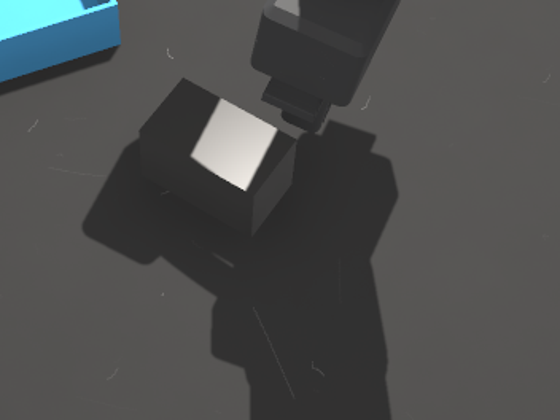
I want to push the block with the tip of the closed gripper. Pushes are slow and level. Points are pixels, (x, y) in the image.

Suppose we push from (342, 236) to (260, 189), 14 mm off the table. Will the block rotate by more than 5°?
No
